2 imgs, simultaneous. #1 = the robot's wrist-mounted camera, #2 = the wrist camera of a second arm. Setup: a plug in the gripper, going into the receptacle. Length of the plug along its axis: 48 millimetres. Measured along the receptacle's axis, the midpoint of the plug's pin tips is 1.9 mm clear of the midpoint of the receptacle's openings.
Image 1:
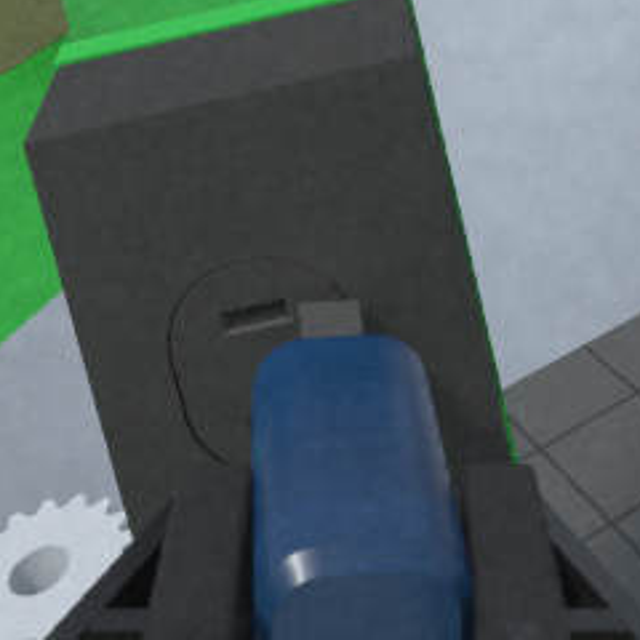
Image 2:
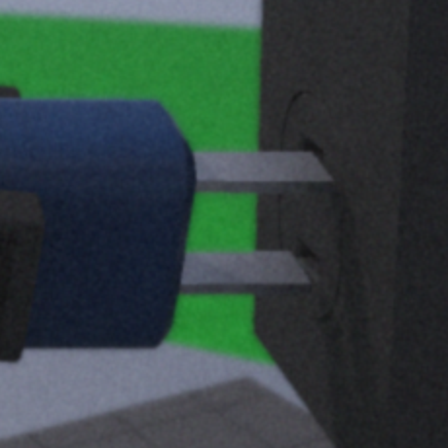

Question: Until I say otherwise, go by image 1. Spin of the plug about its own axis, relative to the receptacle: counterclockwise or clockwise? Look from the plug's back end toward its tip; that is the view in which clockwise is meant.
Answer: Clockwise
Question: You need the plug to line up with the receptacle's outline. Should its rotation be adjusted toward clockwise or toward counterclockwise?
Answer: It should be adjusted toward counterclockwise.
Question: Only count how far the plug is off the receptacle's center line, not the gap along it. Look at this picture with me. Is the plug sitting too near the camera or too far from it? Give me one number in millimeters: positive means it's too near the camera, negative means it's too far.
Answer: +2.0 mm
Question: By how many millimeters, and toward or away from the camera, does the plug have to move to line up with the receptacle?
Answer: 2.0 mm away from the camera.
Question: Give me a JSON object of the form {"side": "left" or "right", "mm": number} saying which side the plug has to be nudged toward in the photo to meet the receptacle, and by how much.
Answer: {"side": "left", "mm": 6.6}
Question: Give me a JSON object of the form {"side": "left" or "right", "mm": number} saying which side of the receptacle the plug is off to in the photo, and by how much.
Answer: {"side": "right", "mm": 6.6}
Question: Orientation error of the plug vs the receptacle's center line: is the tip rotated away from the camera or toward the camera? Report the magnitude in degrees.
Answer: Away, 4°
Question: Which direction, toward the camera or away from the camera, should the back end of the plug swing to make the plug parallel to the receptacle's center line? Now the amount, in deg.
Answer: Away, 4°
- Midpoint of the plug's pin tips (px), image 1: (329, 362)
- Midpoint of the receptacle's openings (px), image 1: (269, 367)
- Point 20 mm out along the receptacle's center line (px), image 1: (262, 500)
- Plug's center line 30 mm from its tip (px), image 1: (349, 554)
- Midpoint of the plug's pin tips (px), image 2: (313, 223)
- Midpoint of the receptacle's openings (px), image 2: (308, 206)
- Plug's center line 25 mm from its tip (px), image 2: (84, 223)
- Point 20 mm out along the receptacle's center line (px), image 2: (132, 213)
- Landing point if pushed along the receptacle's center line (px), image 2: (330, 223)
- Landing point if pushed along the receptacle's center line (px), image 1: (329, 351)
